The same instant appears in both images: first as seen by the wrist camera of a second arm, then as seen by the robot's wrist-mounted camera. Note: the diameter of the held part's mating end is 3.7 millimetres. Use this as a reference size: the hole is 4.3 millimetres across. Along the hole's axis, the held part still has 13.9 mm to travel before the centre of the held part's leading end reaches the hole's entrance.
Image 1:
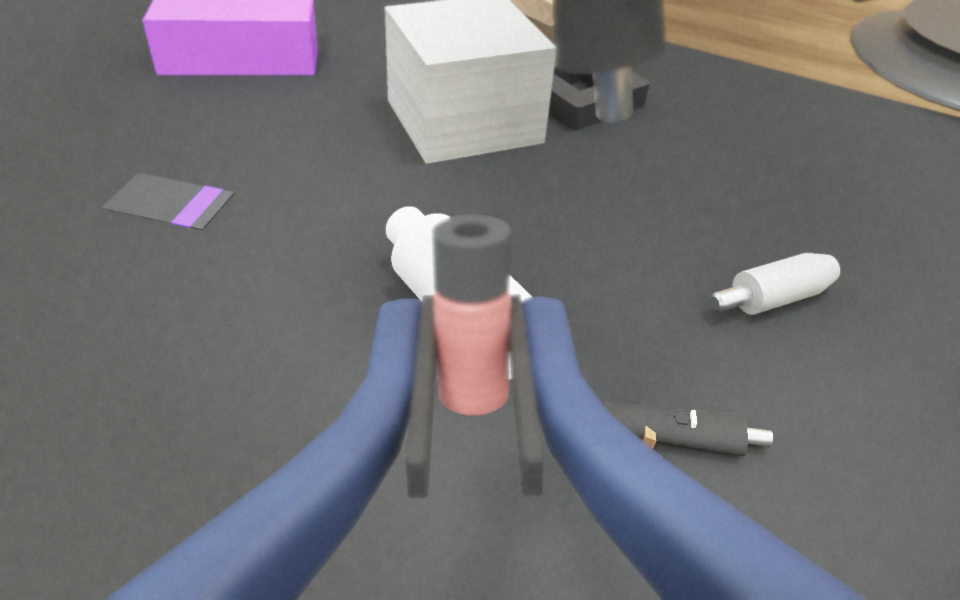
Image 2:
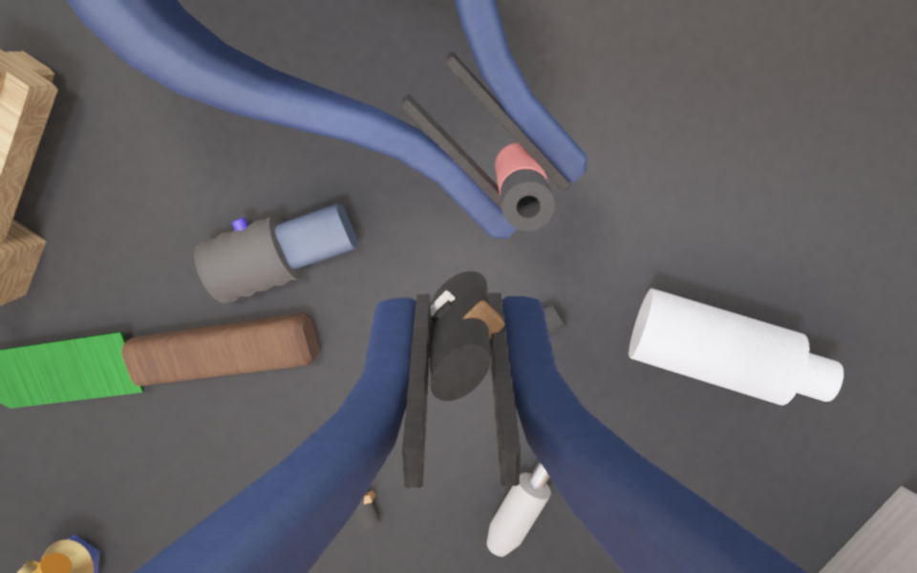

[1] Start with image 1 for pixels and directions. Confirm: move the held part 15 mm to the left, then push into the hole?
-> No. Tilt the held part's rear end 9° to the right and 11° away from the viewer, pivoting on its tip. Then make that move, and push it straight in.
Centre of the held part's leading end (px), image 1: x=614, y=113
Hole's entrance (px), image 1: x=470, y=230
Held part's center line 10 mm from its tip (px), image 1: x=608, y=19
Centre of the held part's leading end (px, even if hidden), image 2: x=457, y=289
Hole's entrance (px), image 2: x=528, y=206
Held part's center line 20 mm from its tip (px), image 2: x=458, y=324
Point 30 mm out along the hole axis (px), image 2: x=548, y=285
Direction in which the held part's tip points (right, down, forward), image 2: [-0.01, -0.24, 0.97]
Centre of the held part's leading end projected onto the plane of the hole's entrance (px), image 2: x=457, y=254
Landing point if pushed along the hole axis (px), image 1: x=605, y=234
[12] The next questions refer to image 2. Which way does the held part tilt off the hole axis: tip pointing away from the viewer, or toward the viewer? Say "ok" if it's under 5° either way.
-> Away
